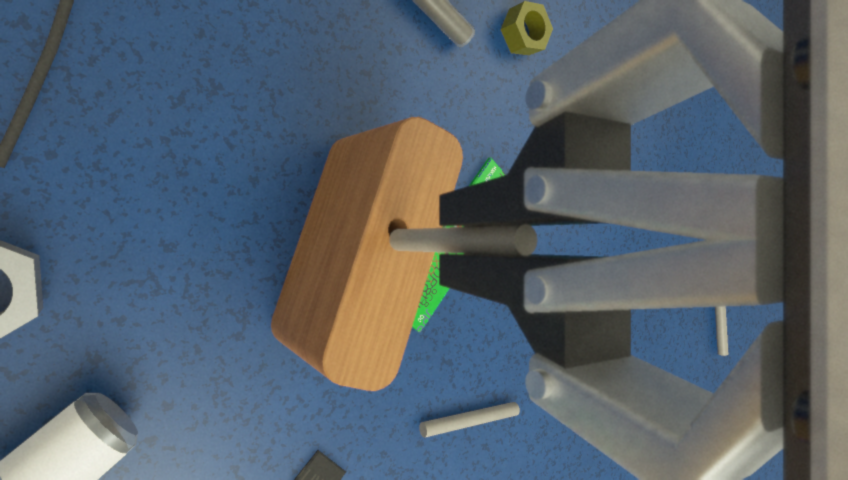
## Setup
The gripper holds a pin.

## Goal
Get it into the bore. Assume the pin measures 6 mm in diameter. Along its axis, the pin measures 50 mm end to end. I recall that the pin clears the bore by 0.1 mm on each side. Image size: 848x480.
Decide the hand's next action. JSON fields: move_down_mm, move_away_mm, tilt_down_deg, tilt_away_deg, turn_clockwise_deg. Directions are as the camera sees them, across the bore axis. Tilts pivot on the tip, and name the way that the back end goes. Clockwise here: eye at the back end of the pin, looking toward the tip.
{"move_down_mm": -2.8, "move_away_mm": 1.4, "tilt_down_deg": 3, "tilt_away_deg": 0, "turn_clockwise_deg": 0}

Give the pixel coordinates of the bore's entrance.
x=398, y=229

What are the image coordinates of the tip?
x=399, y=239

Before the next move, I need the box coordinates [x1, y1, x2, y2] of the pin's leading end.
[389, 229, 408, 250]

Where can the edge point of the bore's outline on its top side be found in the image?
x=399, y=218

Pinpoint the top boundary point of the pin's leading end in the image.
x=399, y=229

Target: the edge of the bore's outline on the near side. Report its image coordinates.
x=388, y=228

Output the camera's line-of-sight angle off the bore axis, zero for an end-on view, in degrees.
29 deg

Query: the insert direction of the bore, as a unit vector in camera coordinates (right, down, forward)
[-0.53, -0.05, 0.85]

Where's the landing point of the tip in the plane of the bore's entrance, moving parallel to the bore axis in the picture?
x=393, y=239
